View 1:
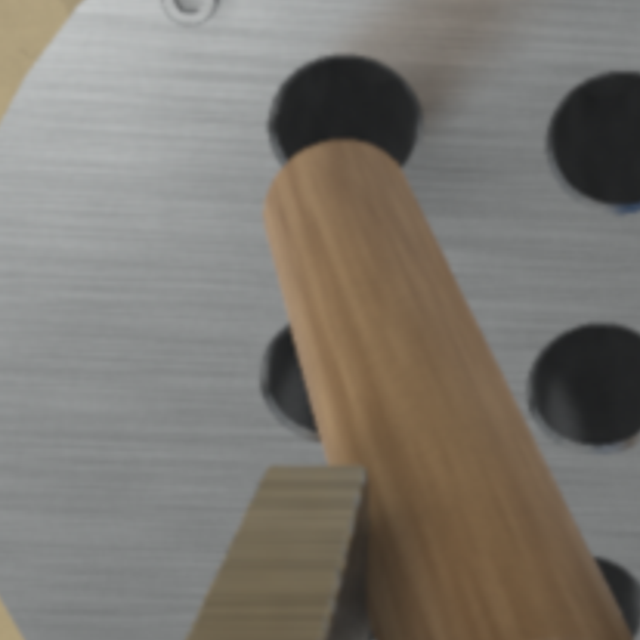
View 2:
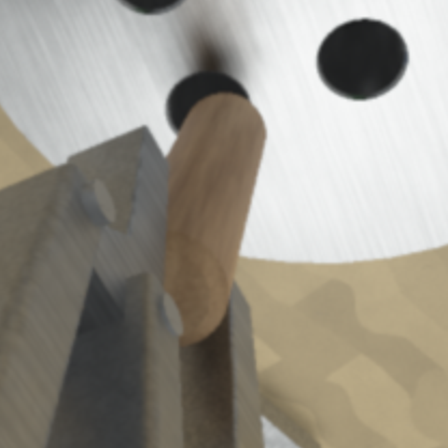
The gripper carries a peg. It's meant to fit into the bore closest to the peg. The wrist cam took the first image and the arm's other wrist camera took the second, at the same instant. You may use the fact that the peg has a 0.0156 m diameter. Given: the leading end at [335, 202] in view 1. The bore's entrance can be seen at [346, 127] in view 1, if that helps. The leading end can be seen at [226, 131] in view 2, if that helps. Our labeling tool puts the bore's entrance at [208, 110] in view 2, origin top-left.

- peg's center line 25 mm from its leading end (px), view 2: [213, 165]
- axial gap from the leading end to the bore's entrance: 12.3 mm

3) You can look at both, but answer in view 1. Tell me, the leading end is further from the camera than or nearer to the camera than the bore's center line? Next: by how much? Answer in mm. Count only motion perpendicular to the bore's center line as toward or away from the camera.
3.7 mm further

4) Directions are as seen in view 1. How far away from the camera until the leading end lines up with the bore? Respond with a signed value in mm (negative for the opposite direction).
-3.7
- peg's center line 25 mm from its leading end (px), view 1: [375, 307]
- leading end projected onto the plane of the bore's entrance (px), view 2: [226, 104]
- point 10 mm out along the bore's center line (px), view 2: [207, 132]

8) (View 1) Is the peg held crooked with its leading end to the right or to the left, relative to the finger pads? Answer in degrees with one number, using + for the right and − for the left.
-17
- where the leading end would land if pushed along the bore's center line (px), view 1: [345, 159]

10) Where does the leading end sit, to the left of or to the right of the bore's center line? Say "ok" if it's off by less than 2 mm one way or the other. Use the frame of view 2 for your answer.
right

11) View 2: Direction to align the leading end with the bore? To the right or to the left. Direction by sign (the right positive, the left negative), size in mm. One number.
-3.5

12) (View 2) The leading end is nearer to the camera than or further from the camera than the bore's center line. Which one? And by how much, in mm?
1.4 mm nearer
